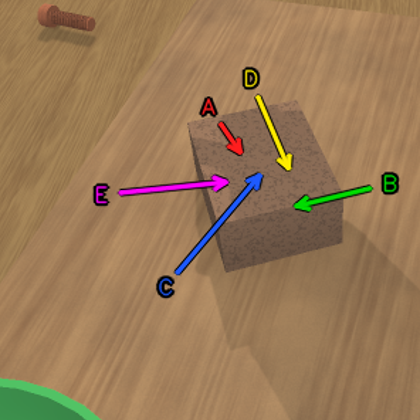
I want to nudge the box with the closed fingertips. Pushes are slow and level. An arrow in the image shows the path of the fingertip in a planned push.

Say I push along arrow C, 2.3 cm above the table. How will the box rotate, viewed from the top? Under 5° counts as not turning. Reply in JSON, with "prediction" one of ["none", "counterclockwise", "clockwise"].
{"prediction": "counterclockwise"}
